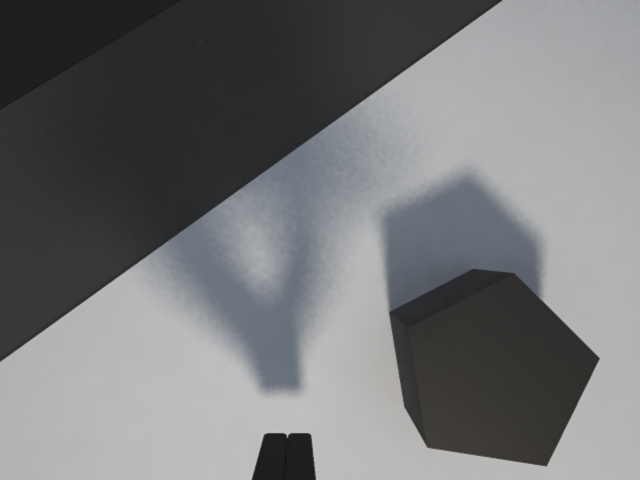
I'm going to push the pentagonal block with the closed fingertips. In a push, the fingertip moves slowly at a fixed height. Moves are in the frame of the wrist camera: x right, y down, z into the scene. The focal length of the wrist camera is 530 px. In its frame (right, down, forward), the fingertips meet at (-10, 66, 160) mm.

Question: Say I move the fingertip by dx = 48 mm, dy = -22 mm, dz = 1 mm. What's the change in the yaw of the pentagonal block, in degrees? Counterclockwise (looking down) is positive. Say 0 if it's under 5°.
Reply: 0
